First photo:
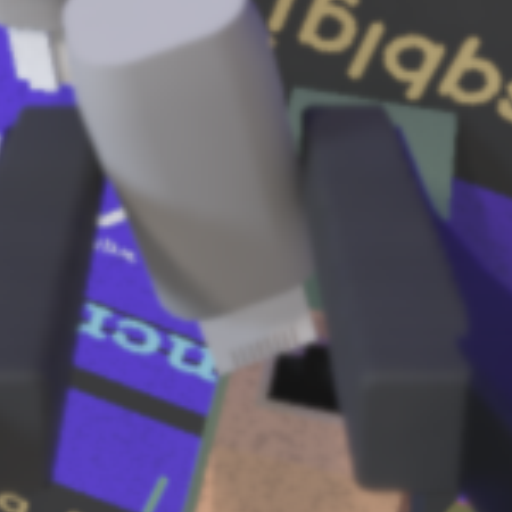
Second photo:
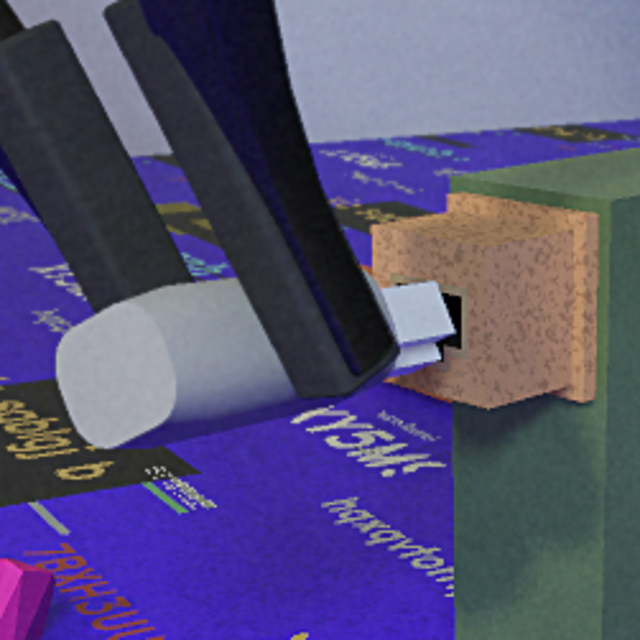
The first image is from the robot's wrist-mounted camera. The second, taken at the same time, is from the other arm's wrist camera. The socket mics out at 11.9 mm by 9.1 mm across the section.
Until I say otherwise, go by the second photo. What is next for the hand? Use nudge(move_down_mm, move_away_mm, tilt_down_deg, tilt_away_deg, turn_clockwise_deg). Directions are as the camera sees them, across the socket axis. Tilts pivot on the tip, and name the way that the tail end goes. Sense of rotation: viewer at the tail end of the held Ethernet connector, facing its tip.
nudge(-0.5, 7.6, 2, 13, 29)
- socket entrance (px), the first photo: [320, 385]
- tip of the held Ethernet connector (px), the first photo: [259, 334]
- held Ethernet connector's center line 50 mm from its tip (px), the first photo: [153, 8]
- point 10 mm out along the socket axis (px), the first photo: [325, 334]
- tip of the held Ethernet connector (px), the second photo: [411, 323]
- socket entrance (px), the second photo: [428, 315]
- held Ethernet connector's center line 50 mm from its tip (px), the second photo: [118, 375]
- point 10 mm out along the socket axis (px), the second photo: [371, 328]
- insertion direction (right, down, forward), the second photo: [0.69, -0.24, 0.68]
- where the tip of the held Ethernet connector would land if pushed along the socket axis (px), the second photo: [469, 310]
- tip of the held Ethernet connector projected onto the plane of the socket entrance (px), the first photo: [256, 385]
